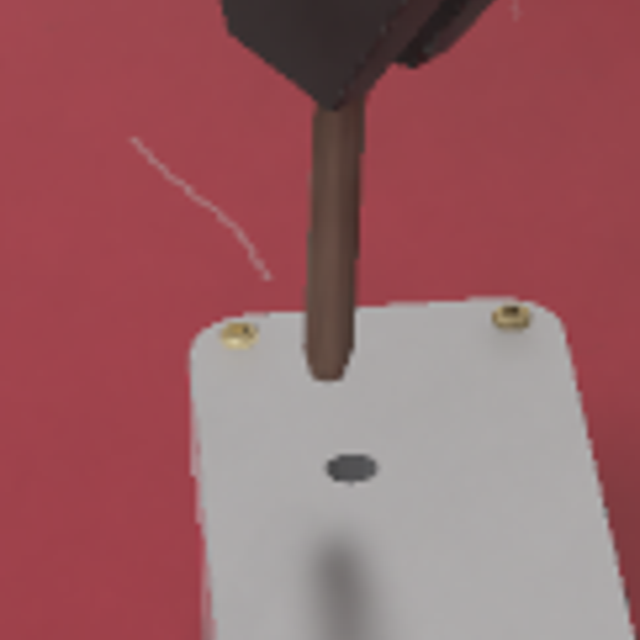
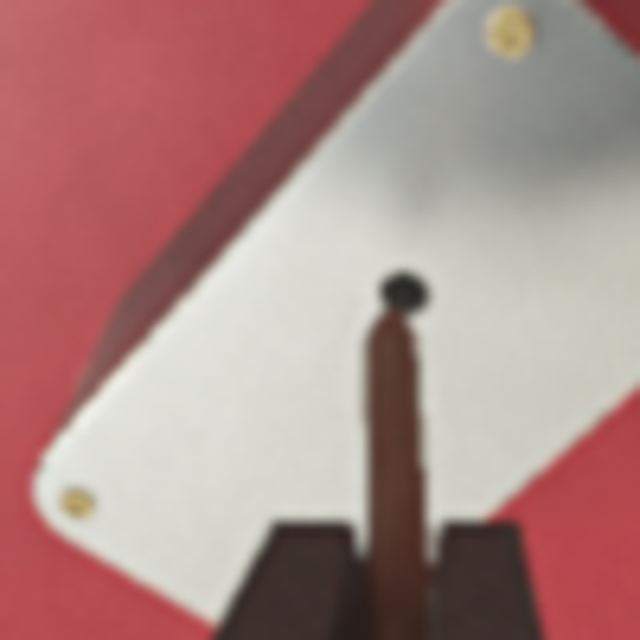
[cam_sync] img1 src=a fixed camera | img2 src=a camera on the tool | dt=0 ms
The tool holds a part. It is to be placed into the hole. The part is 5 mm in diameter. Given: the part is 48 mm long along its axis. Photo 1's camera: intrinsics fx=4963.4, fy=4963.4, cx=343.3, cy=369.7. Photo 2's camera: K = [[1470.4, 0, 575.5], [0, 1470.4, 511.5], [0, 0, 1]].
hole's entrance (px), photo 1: (351, 468)
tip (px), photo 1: (326, 374)
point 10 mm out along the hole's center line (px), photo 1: (348, 381)
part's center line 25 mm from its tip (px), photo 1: (338, 141)
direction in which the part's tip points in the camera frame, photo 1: [-0.04, 0.90, 0.44]
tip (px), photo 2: (391, 323)
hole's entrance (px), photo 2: (404, 293)
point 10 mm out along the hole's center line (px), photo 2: (394, 350)
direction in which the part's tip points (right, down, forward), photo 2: [-0.11, -0.63, 0.77]
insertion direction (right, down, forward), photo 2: [0.00, -0.64, 0.77]
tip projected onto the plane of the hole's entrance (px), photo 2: (401, 268)
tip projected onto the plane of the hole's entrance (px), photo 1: (330, 459)
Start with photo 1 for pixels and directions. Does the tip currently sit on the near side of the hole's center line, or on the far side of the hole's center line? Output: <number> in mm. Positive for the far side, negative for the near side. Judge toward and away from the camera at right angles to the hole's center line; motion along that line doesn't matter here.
1.8
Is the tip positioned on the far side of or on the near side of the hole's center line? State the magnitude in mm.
far side, 1.8 mm
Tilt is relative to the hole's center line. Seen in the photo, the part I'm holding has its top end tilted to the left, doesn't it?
No
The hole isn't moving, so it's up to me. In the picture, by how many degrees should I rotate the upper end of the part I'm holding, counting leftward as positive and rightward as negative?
5°
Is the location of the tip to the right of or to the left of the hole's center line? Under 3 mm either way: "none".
none
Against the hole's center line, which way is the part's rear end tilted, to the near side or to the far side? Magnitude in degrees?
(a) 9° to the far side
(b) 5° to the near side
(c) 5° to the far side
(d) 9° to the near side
c
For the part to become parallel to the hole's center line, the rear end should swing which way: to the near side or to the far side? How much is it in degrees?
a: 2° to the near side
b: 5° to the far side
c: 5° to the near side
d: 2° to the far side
c
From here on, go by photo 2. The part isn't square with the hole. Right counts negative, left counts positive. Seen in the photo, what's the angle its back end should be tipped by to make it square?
6°
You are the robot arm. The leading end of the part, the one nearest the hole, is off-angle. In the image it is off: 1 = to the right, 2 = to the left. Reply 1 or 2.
2
